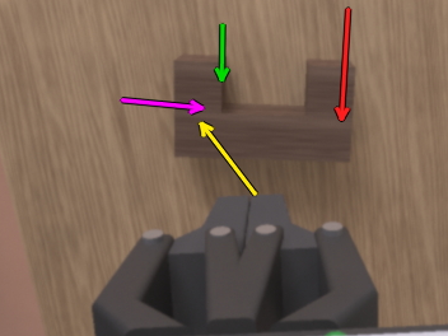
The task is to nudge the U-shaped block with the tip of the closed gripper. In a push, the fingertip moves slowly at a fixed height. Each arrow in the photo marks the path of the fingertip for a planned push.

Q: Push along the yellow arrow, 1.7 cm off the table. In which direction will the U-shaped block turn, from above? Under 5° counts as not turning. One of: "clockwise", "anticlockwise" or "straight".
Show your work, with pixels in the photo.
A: The push goes from [254, 193] to [201, 123].
In the photo, it goes mostly up.
The center of mass is at [264, 114].
The push's line passes left of the center of mass.
Pushing up, left of the center of mass, turns it clockwise.
Answer: clockwise
